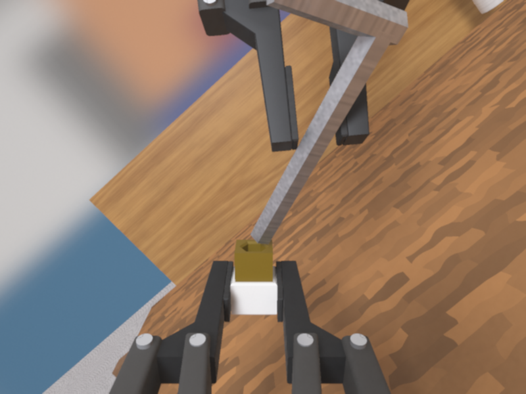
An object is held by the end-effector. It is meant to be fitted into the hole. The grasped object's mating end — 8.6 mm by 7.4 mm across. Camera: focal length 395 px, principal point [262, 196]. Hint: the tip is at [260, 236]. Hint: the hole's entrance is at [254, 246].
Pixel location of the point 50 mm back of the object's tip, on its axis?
[322, 128]
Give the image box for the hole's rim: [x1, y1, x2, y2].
[242, 242, 265, 250]
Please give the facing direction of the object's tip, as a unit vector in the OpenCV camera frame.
[-0.36, 0.69, 0.63]
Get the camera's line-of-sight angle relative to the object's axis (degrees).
45 degrees
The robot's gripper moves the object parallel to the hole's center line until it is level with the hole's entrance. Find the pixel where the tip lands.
[260, 243]
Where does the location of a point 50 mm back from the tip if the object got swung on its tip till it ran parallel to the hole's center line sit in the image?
[260, 96]
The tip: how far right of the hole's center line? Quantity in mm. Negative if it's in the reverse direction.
2.5
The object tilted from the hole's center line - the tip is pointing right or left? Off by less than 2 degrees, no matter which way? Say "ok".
Left
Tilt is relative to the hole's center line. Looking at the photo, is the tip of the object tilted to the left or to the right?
To the left.
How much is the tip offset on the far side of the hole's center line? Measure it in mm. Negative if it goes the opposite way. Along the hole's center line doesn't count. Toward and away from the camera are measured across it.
2.1
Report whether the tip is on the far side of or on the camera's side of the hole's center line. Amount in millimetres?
Far side, 2.1 mm
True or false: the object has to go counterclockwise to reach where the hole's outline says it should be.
False.
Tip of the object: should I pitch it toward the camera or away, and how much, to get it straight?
Toward, 27°
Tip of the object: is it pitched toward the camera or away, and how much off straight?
Away, 27°
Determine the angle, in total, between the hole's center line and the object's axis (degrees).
33 degrees
